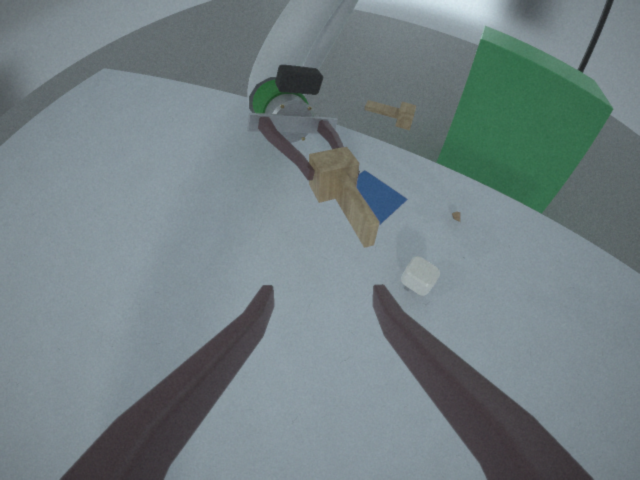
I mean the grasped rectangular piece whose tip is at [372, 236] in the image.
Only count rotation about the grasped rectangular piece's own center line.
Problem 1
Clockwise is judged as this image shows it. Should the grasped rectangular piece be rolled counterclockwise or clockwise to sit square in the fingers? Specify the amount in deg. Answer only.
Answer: Clockwise, 14°
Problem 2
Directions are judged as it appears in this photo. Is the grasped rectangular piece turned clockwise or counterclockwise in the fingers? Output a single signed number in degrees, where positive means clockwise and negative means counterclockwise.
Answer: -14
